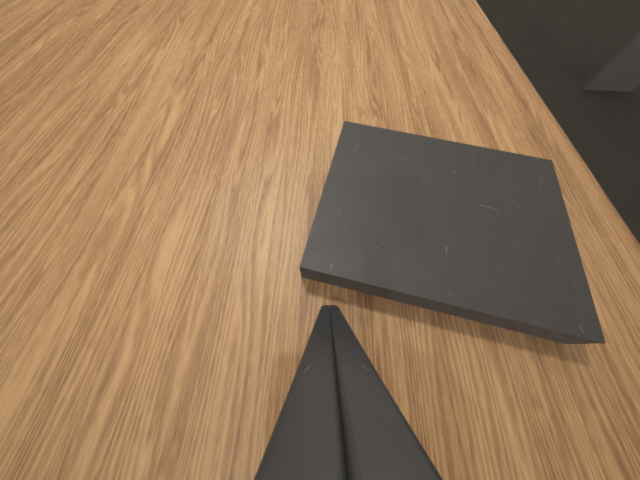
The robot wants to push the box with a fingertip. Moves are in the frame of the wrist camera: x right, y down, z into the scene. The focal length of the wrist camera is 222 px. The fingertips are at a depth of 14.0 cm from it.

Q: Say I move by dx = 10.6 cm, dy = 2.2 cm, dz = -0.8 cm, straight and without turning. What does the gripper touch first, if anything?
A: Nothing

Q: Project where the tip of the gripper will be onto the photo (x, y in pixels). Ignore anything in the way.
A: (506, 348)
